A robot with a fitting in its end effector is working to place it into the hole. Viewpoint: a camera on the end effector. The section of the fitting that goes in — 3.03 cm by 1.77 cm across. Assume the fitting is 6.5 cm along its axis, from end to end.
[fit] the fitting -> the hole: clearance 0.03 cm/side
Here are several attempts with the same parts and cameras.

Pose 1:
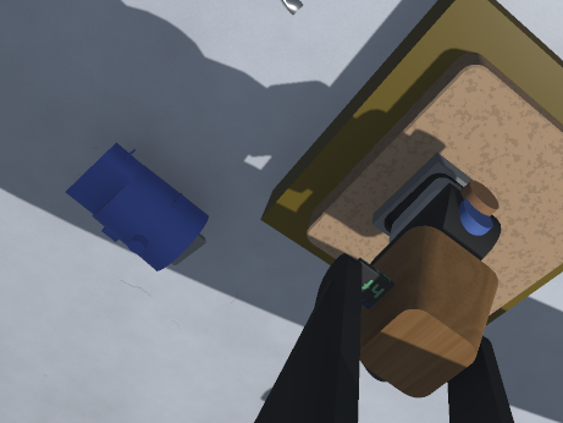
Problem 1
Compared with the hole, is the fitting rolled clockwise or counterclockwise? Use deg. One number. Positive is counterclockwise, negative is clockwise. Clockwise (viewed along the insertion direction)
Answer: +3

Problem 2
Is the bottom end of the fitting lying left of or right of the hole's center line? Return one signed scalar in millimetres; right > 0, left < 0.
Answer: +1.8

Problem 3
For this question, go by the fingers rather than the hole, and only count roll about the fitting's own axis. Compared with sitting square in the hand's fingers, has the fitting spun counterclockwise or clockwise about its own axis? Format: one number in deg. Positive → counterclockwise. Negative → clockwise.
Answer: 0

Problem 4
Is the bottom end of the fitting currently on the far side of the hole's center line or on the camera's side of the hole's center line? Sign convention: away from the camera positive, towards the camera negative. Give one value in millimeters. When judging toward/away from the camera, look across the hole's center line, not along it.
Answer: -1.8
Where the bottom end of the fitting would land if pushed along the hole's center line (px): [432, 208]
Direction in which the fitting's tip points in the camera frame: [0.19, -0.43, 0.88]

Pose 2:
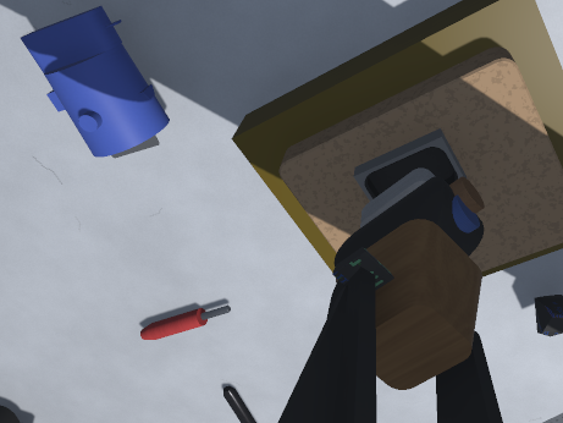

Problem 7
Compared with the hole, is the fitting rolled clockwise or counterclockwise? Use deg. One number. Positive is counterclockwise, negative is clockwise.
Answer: +13

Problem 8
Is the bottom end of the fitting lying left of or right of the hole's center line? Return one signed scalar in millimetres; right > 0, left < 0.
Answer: -2.3

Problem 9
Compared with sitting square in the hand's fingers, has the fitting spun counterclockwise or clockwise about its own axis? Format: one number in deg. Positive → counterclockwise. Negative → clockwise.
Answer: -13

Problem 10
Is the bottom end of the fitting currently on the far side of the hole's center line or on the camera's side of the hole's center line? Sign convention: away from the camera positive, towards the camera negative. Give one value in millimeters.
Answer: +0.9
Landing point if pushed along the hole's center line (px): [404, 183]
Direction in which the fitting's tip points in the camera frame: [0.06, -0.46, 0.88]

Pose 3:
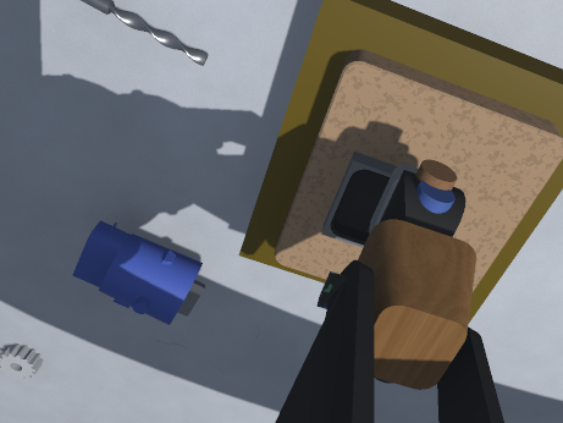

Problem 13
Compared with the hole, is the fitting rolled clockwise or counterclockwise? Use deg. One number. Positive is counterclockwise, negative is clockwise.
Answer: +1

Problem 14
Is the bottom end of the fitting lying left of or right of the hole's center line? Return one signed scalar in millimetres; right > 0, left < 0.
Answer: +14.1

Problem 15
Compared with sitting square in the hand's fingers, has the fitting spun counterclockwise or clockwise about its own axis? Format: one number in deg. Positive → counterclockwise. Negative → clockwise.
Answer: +16

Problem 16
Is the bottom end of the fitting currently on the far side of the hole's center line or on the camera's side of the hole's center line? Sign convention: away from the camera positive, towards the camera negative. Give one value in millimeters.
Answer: -9.2
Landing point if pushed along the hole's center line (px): [404, 190]
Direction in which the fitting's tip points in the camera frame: [0.06, -0.46, 0.88]

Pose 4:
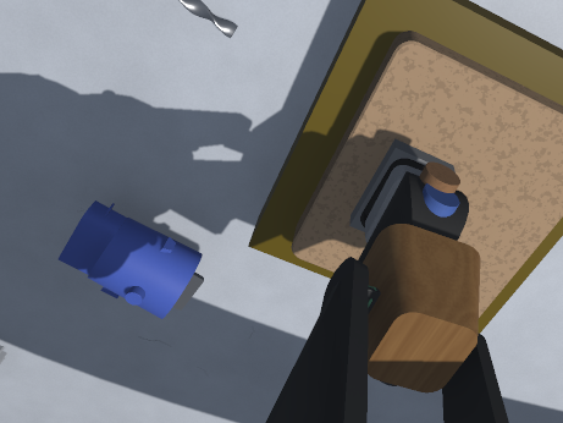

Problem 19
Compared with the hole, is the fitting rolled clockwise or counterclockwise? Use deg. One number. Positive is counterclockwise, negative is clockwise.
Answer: +3

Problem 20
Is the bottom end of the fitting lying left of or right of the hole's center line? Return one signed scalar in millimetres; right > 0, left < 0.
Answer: 0.0

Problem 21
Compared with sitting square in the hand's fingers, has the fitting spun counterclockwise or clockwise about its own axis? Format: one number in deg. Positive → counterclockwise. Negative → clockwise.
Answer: +12

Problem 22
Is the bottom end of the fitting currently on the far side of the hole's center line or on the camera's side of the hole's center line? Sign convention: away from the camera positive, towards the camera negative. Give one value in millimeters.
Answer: 0.0
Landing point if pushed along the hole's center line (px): [401, 201]
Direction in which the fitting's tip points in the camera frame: [-0.01, -0.49, 0.87]

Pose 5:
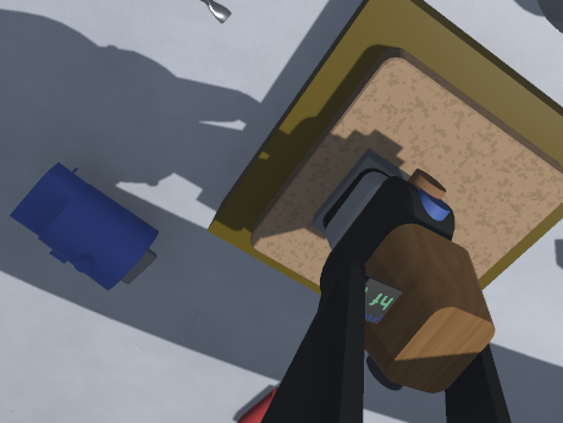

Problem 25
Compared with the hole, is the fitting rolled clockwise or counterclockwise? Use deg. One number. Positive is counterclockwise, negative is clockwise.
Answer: -2

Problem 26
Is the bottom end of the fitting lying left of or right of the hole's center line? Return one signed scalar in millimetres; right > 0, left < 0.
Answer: -0.3

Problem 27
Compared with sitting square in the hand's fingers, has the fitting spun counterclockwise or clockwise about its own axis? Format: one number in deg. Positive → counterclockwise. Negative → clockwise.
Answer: 0

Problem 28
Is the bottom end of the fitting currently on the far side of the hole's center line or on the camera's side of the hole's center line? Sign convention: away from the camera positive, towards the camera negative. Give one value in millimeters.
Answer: -3.2
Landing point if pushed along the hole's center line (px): [364, 201]
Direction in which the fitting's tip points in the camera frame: [-0.29, -0.44, 0.85]
